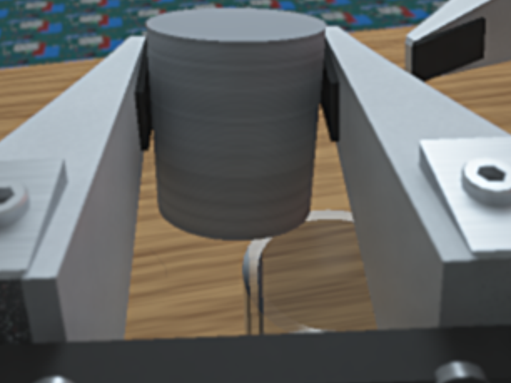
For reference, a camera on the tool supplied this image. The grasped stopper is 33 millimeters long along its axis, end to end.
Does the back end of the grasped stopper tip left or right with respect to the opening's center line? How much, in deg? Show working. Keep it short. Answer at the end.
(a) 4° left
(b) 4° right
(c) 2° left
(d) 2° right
Bottom at (233, 203)
30 mm back along its center line: (235, 40)
If it were straight, that would be at (228, 50)
The difference has a component of 5.1 px right
At about 5.75 px/mm, that's 5.1 / 5.75 = 0.9 mm
Its back end leans asin(0.9 / 30) = 2° that way, so its bottom points left
Final answer: d
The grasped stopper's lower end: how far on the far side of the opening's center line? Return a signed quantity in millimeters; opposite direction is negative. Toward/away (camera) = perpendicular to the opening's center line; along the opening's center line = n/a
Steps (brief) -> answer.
Bottom at (233, 203), opening at (337, 270)
Gap along the axis ≈ 16.0 mm
Pushed straight in, it lands at (236, 276)
Its miss has a component of 9.7 px towards the camera
Scale that way ≈ 3.79 px/mm
Offset = 9.7 / 3.79 = 2.6 mm
Final answer: -2.6
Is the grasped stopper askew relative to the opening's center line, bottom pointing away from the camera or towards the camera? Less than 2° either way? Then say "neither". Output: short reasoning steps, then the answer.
If it were straight, the grasped stopper would be seen about 54° from end-on
It's seen about 65° from end-on
Its back end leans 65 - 54 = 11° away from the camera, so its bottom points towards the camera
Final answer: Towards
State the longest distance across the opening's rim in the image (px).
165 px
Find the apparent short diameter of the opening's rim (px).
114 px
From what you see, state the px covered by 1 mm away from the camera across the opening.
3.8
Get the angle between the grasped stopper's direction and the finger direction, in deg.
105°
